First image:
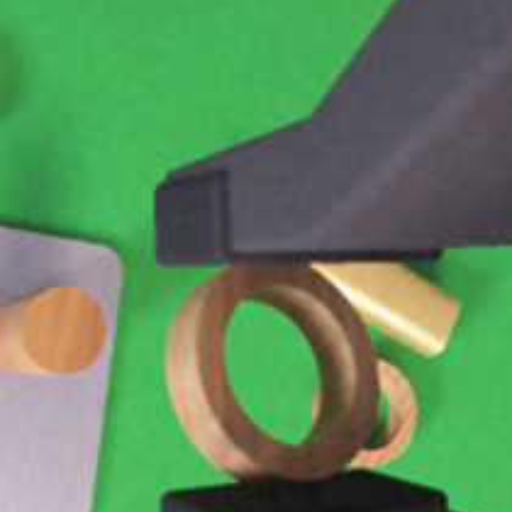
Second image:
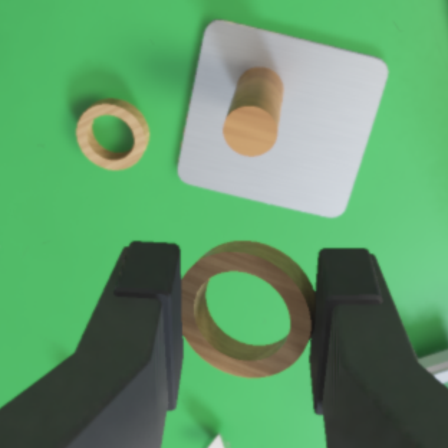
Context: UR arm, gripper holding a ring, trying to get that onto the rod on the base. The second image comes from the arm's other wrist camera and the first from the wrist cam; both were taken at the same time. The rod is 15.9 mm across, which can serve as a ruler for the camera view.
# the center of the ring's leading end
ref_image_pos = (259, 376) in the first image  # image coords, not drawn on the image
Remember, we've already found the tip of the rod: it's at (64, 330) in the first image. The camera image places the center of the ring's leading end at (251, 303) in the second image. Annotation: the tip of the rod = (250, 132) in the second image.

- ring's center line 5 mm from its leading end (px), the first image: (286, 366)
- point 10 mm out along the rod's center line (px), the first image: (79, 328)
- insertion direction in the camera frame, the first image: [-0.37, 0.09, 0.92]
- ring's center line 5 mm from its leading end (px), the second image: (242, 314)
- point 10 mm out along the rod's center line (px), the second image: (246, 147)
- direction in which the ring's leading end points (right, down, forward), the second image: [0.28, -0.11, 0.96]
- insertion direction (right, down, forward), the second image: [0.07, -0.34, 0.94]
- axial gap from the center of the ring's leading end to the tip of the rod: 77.4 mm
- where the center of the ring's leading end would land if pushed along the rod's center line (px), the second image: (277, 128)
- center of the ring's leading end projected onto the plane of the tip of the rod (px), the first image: (75, 373)
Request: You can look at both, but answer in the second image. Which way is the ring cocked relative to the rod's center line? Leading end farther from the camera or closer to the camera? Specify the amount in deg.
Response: 11° farther
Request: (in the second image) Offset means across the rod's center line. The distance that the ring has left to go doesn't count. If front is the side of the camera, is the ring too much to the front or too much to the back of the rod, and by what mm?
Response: Too much to the front, 2.7 mm.
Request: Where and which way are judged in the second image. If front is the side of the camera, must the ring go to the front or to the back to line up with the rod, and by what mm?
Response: To the back, 2.7 mm.
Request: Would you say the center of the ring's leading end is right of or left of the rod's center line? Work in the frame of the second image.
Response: right
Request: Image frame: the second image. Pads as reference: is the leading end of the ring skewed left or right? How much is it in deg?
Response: 17° right
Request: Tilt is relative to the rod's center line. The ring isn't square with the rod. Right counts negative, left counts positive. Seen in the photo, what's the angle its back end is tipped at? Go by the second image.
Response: 14°
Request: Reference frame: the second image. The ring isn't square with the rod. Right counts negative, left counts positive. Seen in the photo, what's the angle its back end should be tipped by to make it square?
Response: -14°
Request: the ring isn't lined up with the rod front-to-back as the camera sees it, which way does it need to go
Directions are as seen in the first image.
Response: forward, toward the camera
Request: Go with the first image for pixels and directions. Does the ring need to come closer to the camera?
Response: Yes.
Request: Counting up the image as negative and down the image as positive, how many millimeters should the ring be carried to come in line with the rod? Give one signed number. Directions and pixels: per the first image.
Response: -7.8 mm
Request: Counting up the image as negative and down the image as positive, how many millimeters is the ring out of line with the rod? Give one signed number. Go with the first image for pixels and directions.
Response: +7.8 mm
